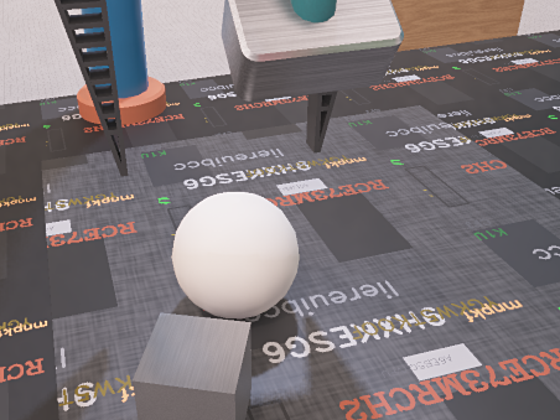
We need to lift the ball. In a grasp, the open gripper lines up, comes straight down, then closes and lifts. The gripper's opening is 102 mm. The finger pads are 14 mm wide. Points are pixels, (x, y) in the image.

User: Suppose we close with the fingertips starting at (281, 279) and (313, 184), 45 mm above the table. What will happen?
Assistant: A finger catches its edge, and pushes it aside.
